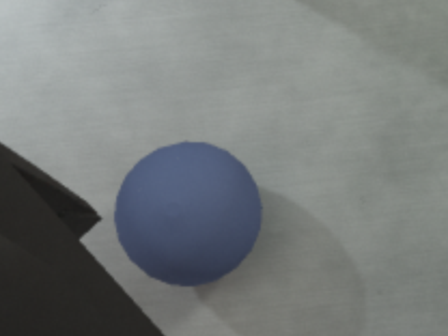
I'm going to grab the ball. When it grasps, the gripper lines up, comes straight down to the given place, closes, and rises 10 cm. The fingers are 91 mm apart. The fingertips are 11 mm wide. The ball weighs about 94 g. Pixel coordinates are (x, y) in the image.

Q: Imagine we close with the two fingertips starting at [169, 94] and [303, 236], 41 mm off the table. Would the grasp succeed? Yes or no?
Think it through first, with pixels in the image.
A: Way in: clear.
The fingers overlap it by 13 mm from their tips.
They only catch its edge, so the first finger pushes it aside.
Answer: No
